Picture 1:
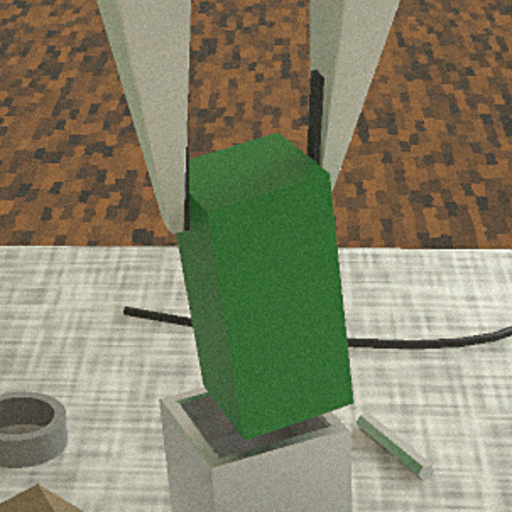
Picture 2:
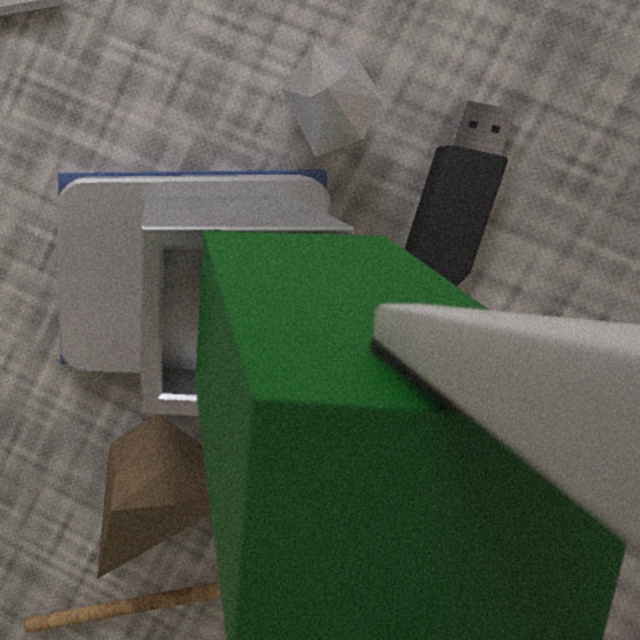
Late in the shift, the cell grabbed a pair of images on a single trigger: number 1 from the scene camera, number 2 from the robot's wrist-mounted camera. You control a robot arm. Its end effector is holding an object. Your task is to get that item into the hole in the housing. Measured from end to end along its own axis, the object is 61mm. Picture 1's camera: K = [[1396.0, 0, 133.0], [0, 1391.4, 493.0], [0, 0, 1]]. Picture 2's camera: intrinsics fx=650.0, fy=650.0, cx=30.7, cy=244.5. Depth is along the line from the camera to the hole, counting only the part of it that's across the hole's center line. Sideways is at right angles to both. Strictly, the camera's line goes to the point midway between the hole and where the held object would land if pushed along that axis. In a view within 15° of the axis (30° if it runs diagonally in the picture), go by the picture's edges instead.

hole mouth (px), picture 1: (251, 413)
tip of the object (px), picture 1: (276, 394)
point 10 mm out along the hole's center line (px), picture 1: (249, 379)
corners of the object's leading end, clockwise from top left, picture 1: (203, 385), (306, 351), (354, 403), (244, 440)
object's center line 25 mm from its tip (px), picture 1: (264, 307)
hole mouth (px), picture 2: (241, 325)
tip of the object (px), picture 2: (284, 314)
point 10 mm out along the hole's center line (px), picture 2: (249, 343)
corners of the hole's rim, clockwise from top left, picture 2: (163, 249), (328, 250), (320, 403), (161, 395)
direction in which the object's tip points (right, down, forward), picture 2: [0.18, -0.25, 0.95]
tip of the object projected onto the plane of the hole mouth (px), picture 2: (276, 302)
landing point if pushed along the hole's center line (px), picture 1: (278, 419)

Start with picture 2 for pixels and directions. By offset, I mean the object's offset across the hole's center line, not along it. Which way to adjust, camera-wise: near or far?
Far.

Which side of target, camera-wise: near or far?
Near.

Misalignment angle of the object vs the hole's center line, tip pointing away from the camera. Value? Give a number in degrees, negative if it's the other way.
-4

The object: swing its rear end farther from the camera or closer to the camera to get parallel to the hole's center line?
closer

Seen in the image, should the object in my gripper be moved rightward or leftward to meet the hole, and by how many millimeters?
Leftward, 7.5 mm

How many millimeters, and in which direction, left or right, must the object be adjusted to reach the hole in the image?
7.5 mm, left

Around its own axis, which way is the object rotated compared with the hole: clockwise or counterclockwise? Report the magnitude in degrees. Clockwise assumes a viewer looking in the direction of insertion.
1° clockwise

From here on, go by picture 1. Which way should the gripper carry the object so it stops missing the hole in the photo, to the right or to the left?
It should carry it to the left.
